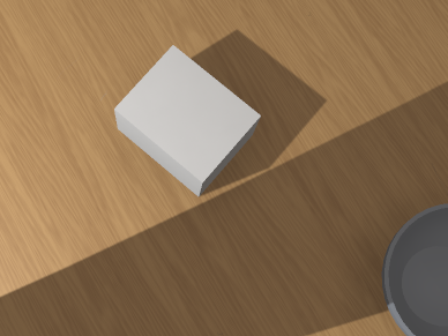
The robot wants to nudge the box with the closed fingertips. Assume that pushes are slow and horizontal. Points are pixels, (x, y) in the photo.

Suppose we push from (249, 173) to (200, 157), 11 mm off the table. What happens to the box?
It slides, and turns clockwise by about 10° (seen from above).

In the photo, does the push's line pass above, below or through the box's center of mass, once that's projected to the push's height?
Below it

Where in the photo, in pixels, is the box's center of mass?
(186, 122)

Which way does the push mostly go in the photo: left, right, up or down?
left
